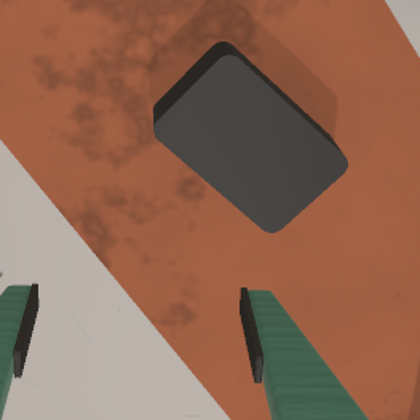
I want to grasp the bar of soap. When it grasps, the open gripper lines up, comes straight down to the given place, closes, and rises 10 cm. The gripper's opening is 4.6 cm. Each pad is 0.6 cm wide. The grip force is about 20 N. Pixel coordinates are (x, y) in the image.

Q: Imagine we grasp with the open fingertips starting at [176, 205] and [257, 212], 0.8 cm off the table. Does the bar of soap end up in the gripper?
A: No.
